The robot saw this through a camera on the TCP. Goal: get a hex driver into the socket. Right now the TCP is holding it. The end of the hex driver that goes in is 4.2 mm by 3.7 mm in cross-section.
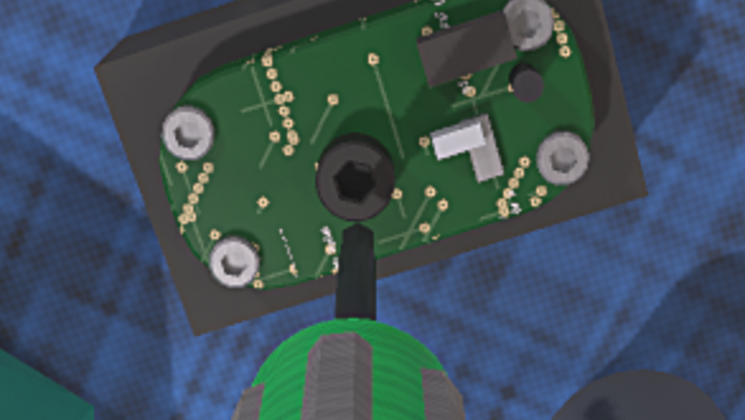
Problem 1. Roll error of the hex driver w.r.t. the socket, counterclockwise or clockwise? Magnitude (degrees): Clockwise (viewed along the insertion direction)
clockwise, 20°
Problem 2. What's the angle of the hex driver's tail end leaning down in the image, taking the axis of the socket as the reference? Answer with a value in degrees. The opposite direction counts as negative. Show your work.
Tip at (357, 239)
50 mm back along its center line: (353, 371)
If it were straight, that would be at (353, 371)
The difference has a component of 0.0 px down in the image
At about 10.63 px/mm, that's 0.0 / 10.63 = 0.0 mm
Its tail end leans asin(0.0 / 50) = 0° that way
Answer: 0
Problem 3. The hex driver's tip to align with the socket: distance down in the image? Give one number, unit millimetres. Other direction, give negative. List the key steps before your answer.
Tip at (357, 239), socket at (355, 182)
Gap along the axis ≈ 8.6 mm
Pushed straight in, it lands at (358, 222)
Its miss has a component of 39.7 px down in the image
Scale that way ≈ 8.26 px/mm
Offset = 39.7 / 8.26 = 4.8 mm
Answer: -4.8
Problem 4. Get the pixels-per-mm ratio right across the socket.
8.3
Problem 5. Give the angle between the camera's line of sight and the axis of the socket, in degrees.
12°
